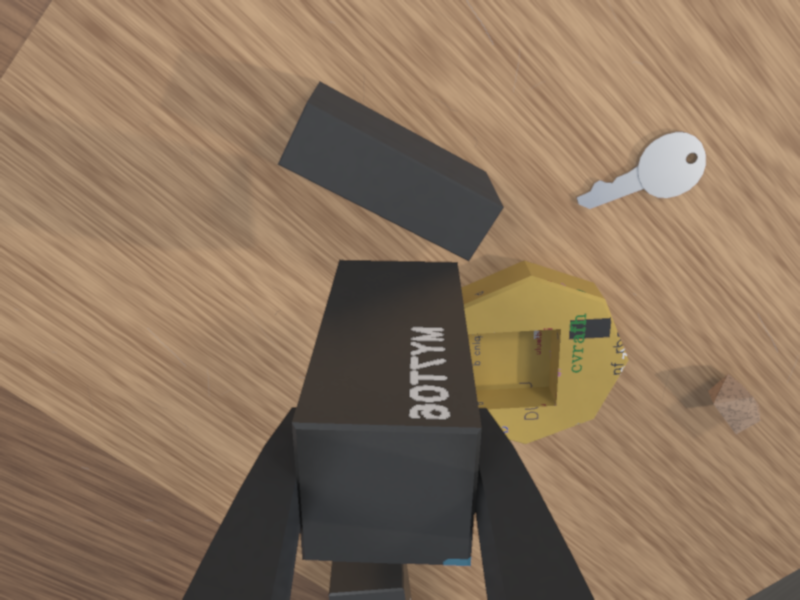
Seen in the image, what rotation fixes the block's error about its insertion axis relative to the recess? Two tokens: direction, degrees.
anticlockwise 4

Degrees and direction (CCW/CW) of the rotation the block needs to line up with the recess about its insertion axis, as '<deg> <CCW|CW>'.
4 CCW

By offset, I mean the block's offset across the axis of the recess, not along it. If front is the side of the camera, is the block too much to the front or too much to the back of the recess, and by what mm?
Too much to the front, 56.1 mm.

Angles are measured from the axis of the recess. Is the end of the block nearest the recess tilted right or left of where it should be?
right

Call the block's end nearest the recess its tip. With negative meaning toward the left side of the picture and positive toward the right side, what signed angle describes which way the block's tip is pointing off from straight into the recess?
+2°

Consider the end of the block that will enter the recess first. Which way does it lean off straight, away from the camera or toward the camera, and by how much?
Away from the camera, 2°

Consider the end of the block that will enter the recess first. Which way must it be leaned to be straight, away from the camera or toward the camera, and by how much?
Toward the camera, 2°

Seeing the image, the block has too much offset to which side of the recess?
The left

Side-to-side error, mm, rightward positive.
-31.8 mm

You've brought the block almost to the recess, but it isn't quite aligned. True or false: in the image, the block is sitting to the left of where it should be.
True
